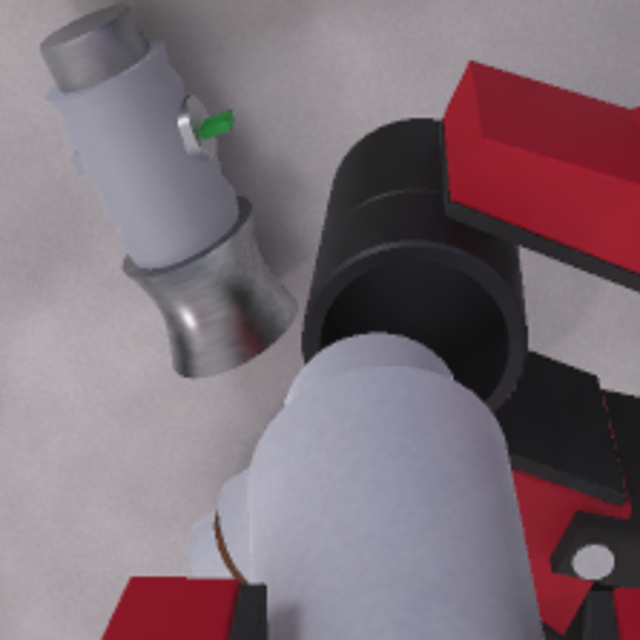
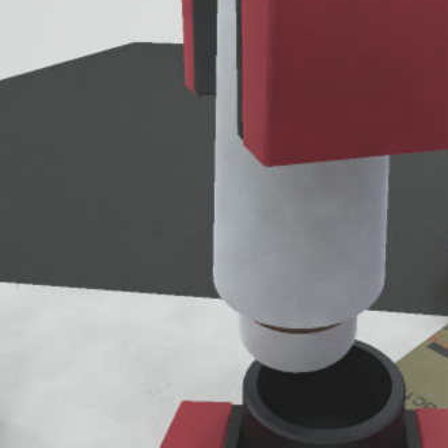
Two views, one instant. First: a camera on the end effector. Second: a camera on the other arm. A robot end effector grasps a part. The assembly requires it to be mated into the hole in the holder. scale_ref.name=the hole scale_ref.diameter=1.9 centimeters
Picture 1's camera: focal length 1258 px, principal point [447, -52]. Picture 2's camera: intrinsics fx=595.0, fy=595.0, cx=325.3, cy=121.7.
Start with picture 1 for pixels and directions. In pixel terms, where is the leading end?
[371, 404]
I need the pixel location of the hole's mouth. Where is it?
[414, 346]
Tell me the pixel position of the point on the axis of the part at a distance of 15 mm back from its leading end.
[384, 518]
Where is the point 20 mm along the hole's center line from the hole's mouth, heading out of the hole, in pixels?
[408, 479]
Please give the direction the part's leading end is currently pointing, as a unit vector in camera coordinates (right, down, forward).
[-0.13, -0.29, 0.95]
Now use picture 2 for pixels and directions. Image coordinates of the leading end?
[298, 330]
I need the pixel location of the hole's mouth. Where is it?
[324, 380]
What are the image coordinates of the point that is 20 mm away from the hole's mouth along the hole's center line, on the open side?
[327, 248]
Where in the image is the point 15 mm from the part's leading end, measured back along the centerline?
[300, 239]
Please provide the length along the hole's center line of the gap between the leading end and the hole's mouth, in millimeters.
6.0
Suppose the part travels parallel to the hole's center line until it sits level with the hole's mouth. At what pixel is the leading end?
[297, 367]
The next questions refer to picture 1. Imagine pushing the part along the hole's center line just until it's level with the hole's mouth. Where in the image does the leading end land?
[375, 368]
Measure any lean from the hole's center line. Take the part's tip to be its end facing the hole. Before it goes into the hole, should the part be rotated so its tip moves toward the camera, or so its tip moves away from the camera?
It should be rotated so its tip moves away from the camera.
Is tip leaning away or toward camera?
toward
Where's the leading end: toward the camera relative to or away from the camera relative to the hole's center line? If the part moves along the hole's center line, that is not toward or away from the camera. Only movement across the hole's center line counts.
away
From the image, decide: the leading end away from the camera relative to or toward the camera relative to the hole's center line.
away
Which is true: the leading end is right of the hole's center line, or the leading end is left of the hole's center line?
left
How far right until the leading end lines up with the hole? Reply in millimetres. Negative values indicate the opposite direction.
+3.8
